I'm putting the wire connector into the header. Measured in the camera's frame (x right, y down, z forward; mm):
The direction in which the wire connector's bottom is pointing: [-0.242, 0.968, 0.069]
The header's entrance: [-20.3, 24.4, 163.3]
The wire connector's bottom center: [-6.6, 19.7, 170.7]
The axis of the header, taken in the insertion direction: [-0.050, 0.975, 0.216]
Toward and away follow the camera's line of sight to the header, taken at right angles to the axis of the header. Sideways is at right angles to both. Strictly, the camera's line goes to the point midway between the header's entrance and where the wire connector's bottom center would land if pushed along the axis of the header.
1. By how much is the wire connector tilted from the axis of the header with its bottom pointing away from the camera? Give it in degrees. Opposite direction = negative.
-8

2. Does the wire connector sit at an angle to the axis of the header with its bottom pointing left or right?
left

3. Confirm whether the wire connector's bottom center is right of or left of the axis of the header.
right

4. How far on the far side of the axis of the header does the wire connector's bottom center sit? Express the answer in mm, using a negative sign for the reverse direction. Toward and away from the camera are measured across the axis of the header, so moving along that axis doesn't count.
7.3
